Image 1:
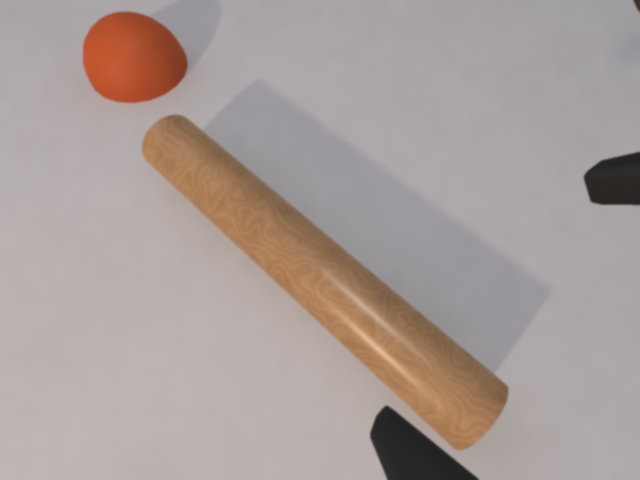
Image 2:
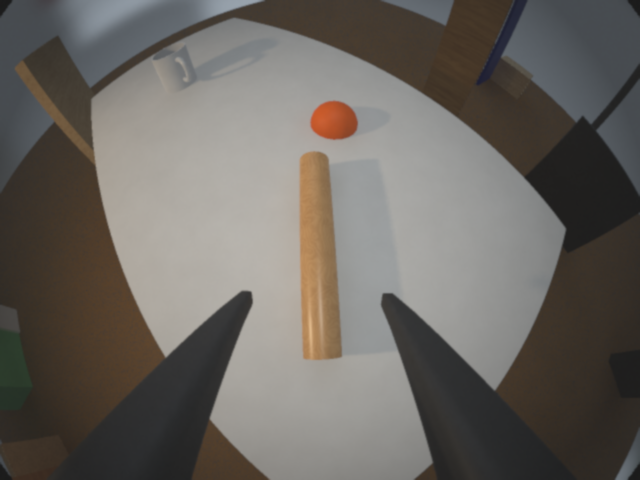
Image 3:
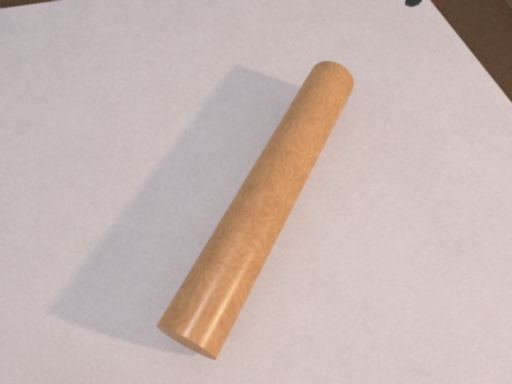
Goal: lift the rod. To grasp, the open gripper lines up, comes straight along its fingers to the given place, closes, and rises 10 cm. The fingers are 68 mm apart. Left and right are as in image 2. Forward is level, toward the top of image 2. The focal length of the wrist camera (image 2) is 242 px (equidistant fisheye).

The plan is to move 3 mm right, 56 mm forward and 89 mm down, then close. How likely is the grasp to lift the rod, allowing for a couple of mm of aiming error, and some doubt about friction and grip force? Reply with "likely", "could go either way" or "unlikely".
could go either way
